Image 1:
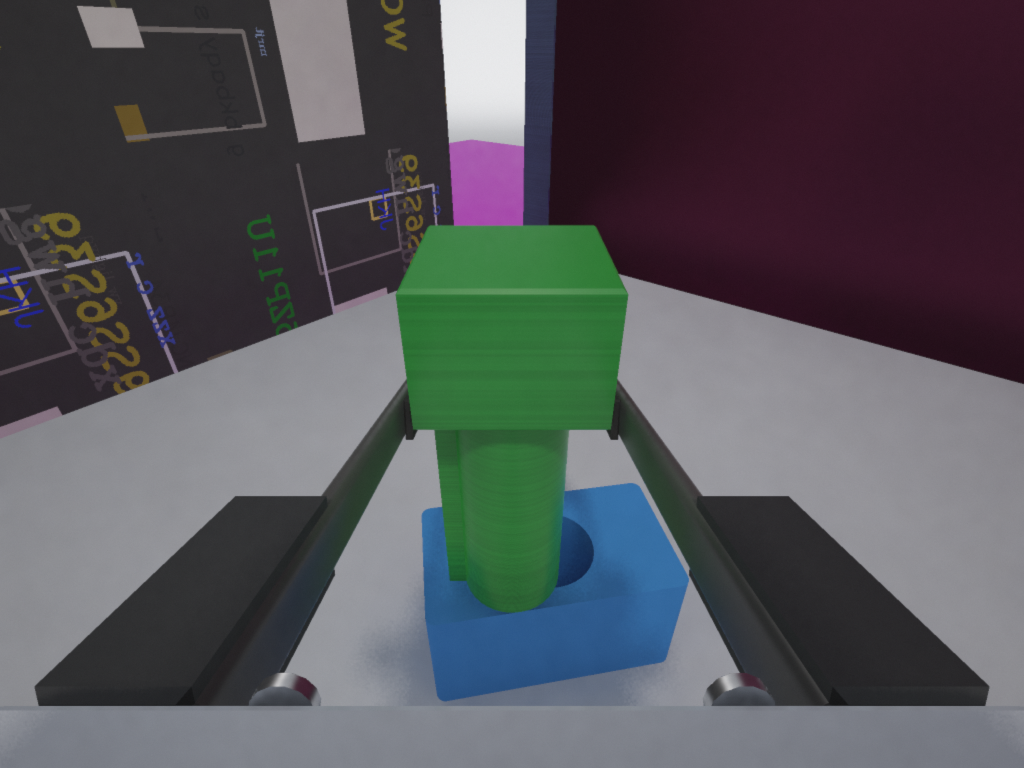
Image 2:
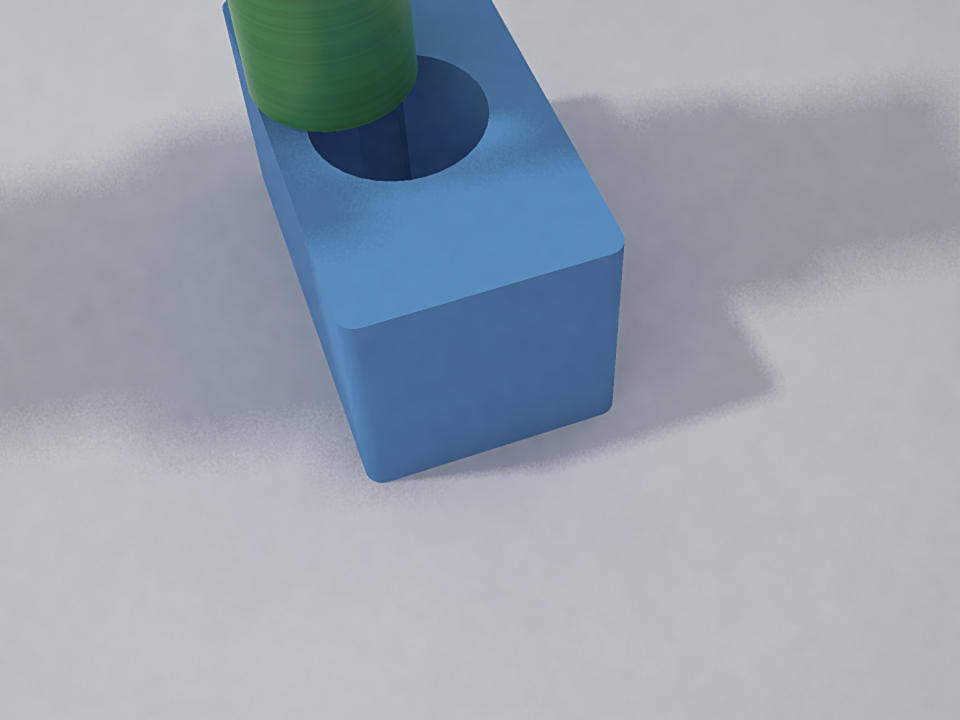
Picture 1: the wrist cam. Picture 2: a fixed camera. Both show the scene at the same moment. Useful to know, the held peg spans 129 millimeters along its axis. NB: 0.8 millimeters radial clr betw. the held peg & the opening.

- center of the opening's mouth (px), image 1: (547, 547)
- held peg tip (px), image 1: (511, 570)
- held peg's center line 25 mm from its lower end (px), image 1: (511, 526)
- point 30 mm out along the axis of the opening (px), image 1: (550, 495)
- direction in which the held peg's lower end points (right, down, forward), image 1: [0.00, 0.84, 0.54]
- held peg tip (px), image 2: (332, 71)
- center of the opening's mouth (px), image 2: (397, 115)
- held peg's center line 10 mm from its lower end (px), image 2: (326, 34)
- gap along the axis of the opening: 1.2 mm
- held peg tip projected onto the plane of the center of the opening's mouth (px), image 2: (333, 76)
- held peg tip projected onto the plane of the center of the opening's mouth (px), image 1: (511, 572)

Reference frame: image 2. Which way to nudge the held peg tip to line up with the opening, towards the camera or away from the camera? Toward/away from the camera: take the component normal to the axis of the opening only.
towards

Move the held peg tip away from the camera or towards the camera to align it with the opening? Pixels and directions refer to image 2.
towards

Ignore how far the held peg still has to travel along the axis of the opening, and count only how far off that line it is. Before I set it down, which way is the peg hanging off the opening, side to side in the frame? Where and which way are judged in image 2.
Left

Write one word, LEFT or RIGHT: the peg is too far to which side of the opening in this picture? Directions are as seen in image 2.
LEFT

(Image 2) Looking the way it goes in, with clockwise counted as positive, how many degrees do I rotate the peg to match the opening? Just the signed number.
-9.8

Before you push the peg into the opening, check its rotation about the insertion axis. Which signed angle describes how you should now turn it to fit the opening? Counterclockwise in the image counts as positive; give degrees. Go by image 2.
+9.8°

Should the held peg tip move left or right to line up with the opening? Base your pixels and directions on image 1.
right

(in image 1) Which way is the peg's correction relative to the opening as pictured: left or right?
Right
